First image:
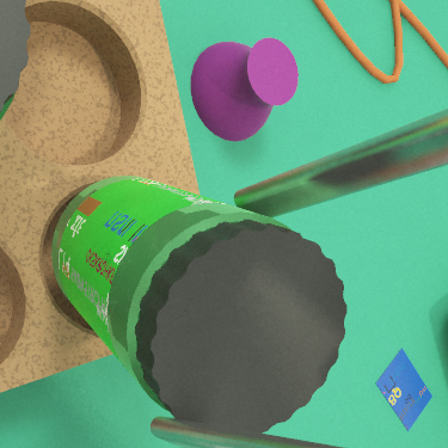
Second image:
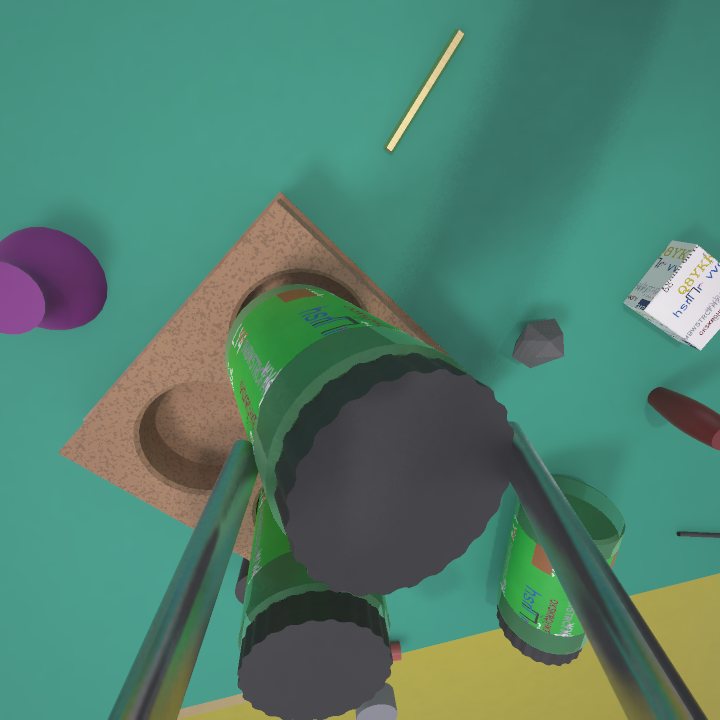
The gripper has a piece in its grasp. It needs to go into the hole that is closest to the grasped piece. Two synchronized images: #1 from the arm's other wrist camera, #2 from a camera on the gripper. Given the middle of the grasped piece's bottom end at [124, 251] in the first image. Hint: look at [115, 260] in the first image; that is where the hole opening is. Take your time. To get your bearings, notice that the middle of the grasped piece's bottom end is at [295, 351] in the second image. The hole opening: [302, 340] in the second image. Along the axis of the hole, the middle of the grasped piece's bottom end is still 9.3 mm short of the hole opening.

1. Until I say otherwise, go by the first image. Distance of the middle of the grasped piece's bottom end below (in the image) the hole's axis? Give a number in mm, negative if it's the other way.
-3.6
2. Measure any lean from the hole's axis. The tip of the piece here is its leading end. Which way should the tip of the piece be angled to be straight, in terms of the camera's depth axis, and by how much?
Toward the camera, 7.2°
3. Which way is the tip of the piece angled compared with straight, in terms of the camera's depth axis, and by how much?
Away from the camera, 7.2°
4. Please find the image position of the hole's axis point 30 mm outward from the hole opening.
[146, 258]
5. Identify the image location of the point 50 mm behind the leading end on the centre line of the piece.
[169, 281]
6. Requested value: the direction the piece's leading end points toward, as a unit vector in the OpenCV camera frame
[-0.39, -0.34, 0.85]
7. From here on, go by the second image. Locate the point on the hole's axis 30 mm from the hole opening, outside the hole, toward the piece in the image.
[301, 365]
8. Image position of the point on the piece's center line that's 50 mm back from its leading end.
[330, 392]
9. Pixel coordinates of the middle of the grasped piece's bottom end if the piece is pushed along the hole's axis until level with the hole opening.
[296, 344]
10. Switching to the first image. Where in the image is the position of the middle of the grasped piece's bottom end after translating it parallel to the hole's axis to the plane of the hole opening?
[115, 252]
